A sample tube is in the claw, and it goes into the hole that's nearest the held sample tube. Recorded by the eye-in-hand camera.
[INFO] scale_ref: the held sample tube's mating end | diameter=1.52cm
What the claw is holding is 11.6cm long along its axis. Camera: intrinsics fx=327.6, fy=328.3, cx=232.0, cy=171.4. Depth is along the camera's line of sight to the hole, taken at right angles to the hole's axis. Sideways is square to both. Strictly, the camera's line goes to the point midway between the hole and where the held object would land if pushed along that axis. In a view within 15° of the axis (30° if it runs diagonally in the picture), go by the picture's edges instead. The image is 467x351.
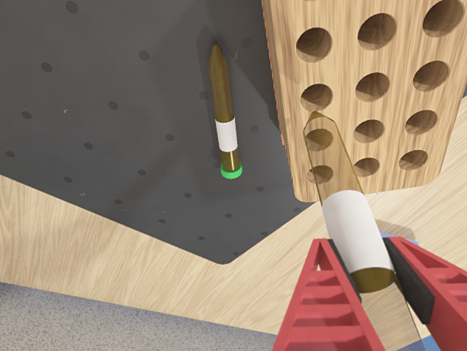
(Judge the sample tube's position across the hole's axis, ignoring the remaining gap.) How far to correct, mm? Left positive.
-3 mm

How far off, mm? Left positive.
3 mm

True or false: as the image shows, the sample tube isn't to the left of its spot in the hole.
False
